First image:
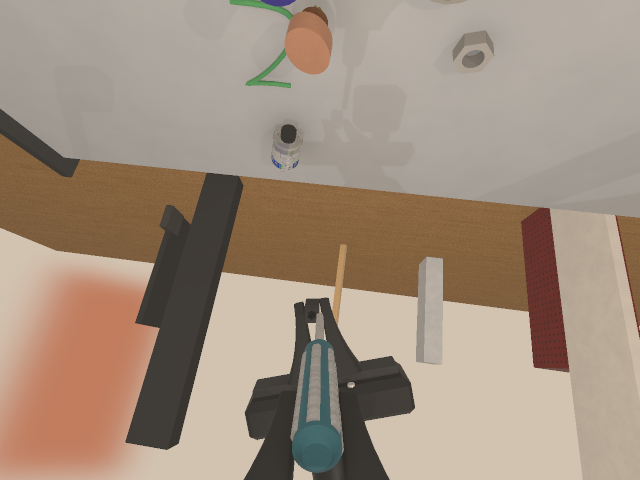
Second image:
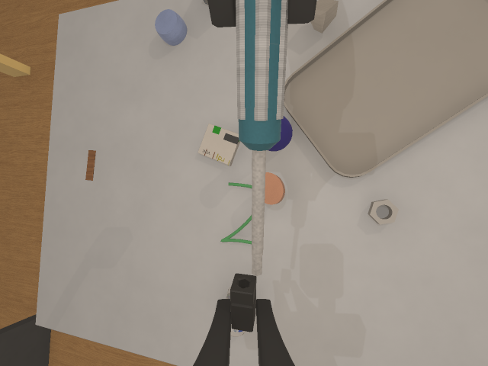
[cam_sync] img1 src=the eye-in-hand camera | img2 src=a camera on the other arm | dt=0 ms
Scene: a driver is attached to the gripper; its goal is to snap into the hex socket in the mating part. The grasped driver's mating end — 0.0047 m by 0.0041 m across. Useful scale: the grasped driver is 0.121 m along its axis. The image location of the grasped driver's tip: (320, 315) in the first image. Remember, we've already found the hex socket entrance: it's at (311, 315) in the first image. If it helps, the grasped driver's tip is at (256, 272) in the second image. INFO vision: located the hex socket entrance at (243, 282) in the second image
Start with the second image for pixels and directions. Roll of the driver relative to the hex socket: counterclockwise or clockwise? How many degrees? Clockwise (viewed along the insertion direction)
Hard to tell from this view: probably between 22 deg clockwise and 6 deg counterclockwise. I'd look again from closer, or from another side.
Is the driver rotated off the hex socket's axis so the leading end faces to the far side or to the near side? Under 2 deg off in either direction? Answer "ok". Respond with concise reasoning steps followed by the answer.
Leading end at (256, 272)
50 mm back along its center line: (259, 158)
If it were straight, that would be at (259, 158)
The difference has a component of 0.0 px to the near side
At about 0.86 px/mm, that's 0.0 / 0.86 = 0.0 mm
Its back end leans asin(0.0 / 50) = 0° that way
=> ok
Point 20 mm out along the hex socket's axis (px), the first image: (310, 325)
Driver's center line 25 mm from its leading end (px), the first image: (319, 329)
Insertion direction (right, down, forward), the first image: [0.01, -0.07, 1.00]
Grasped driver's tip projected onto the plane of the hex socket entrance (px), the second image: (256, 282)
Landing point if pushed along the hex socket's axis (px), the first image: (320, 313)
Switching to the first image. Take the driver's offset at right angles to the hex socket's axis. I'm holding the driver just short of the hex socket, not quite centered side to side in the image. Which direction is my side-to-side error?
Rightward.
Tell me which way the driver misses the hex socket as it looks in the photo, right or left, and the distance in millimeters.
Right, 5.3 millimeters
